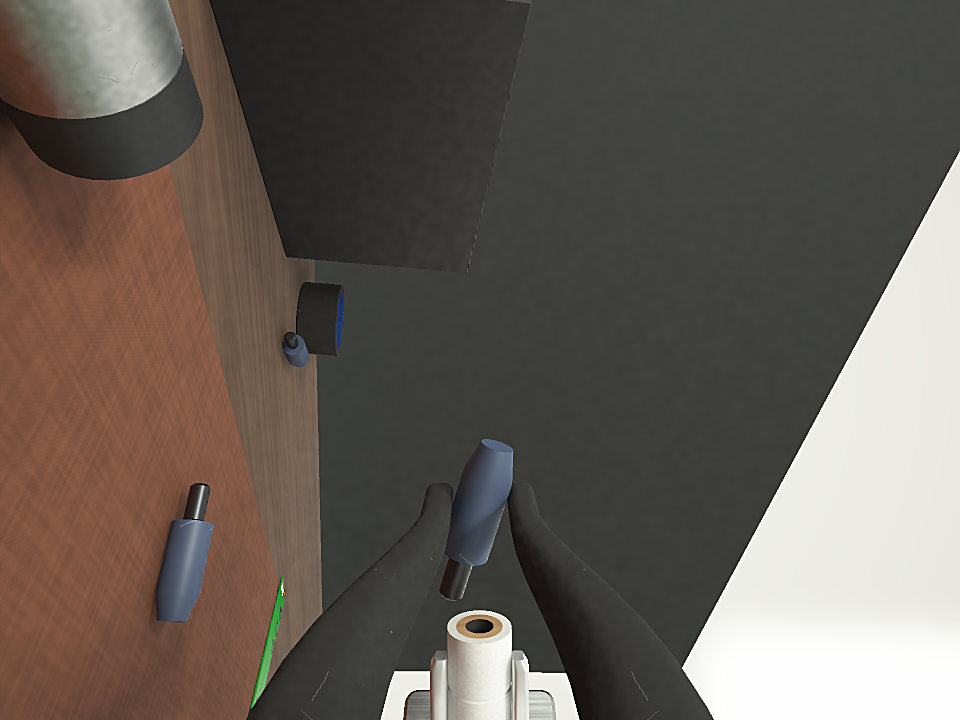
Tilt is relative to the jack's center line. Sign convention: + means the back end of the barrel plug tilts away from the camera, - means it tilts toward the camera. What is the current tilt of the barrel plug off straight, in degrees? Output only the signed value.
-5

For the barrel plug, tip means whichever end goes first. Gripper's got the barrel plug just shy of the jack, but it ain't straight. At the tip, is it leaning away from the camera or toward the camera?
Away

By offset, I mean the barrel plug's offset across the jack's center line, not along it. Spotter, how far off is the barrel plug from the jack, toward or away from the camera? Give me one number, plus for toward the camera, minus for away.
-7.4 mm

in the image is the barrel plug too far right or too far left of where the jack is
too far left

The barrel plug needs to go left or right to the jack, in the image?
Right

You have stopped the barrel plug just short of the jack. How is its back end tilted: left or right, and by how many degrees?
Right, 17°
